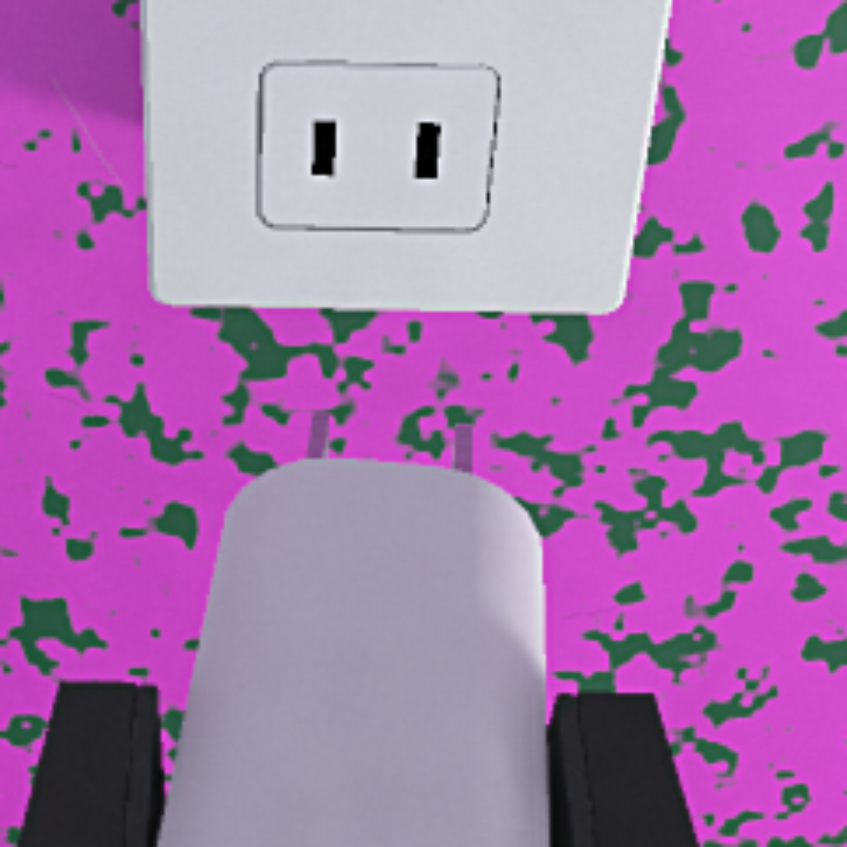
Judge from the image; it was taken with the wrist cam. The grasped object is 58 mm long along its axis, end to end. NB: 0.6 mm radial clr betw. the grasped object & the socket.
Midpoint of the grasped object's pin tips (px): (391, 442)
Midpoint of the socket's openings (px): (375, 149)
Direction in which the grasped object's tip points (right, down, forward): [0.12, -0.57, 0.81]
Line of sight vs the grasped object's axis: 38.8°
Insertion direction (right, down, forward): [0.02, -0.57, 0.82]
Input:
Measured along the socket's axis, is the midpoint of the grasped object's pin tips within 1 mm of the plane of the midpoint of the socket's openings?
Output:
No
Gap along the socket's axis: 64 mm
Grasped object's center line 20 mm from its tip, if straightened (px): (402, 597)
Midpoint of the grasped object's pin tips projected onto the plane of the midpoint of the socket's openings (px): (367, 116)
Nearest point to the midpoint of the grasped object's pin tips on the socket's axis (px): (401, 482)
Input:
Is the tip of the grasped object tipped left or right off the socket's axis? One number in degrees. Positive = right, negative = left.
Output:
5.8
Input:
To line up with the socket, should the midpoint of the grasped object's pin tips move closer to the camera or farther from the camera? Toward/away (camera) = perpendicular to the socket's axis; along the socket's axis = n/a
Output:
Farther
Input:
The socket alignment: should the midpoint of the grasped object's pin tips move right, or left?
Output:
Right
